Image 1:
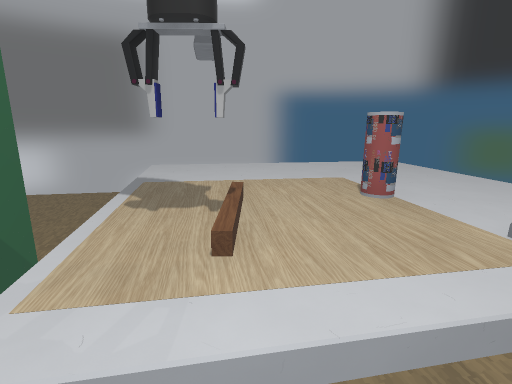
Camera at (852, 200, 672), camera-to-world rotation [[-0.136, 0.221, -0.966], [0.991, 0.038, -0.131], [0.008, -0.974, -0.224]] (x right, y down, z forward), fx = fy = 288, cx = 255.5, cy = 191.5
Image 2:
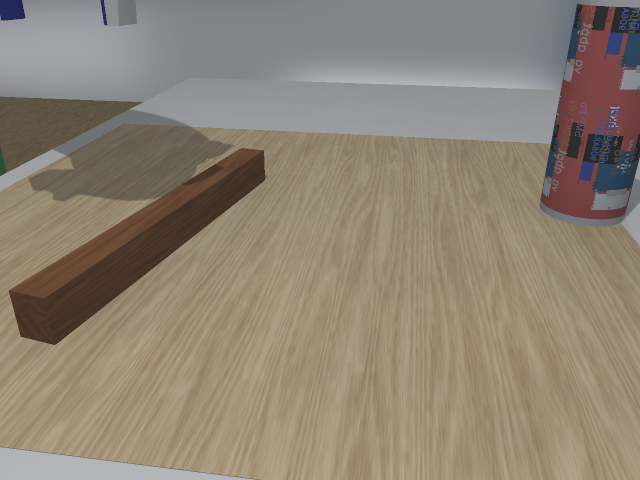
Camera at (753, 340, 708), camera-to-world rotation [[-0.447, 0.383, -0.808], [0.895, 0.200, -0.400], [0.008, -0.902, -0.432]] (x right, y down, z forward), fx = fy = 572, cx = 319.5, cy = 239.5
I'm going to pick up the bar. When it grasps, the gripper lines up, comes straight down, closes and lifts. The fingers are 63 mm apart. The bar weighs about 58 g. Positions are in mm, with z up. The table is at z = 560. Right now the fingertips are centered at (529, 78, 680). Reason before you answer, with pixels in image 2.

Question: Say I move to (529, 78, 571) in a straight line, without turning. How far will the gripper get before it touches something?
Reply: Path of the gripper's tip: (62, 21) to (96, 215)
Height above the table: 120 mm to 11 mm
After 98 mm, a finger hits the bar at (142, 209).
Answer: About 98 mm
